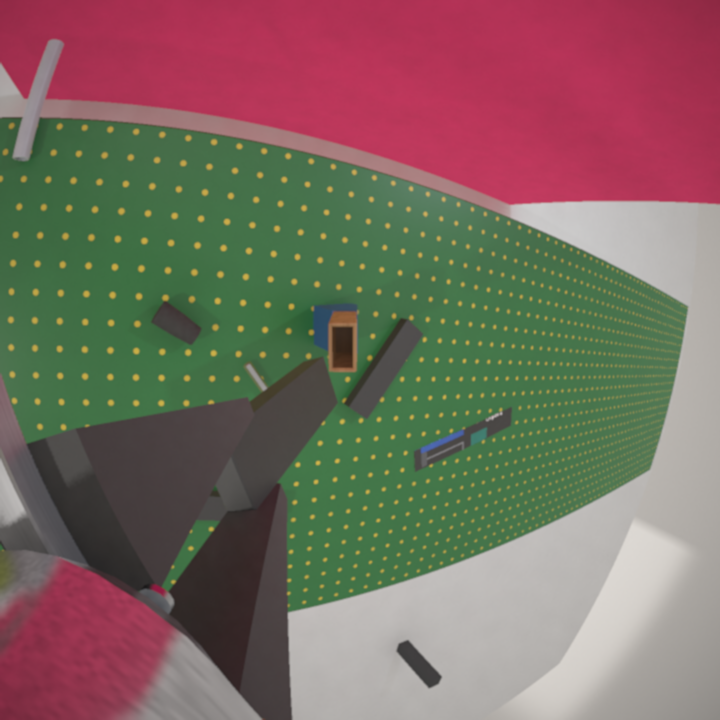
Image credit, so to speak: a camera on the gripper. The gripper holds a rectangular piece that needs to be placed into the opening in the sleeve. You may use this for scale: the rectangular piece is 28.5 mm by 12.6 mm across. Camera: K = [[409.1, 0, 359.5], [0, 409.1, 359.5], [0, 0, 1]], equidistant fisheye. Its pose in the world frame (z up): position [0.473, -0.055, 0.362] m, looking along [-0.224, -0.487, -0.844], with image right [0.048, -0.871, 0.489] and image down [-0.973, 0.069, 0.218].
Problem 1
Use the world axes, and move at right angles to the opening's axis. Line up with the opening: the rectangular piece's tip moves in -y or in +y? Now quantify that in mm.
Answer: -y, 9.0 mm
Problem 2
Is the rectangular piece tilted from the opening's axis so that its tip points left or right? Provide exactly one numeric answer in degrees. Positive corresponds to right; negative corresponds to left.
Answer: 13
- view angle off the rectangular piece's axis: 24 degrees
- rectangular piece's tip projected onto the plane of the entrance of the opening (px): (328, 355)
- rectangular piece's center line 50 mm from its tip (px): (289, 412)
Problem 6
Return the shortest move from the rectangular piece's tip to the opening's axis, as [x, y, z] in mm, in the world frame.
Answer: [6.3, -9.0, 5.1]
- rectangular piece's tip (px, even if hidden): (321, 381)
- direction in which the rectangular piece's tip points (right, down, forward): [0.21, -0.24, 0.95]
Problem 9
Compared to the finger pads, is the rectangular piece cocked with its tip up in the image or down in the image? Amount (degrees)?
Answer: 0 degrees
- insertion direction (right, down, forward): [-0.01, -0.25, 0.97]
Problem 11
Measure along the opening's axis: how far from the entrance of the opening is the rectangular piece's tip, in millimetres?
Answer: Can't tell exactly when looking along the axis: probably 42 to 73 mm. A side view would help.
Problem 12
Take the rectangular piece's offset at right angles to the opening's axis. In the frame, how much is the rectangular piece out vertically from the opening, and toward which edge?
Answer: 5.8 mm, toward the bottom edge
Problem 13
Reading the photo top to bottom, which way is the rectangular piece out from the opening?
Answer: Toward the bottom
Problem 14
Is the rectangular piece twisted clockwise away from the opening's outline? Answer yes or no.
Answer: No
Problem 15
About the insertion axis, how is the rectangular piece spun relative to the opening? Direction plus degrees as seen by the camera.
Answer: CCW 17°
